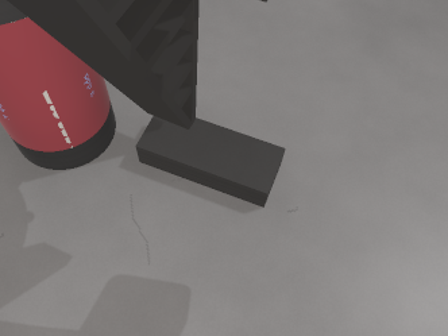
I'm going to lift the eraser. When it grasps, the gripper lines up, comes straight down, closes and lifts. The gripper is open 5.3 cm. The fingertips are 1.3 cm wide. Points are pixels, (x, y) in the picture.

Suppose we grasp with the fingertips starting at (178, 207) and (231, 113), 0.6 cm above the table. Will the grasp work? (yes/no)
yes
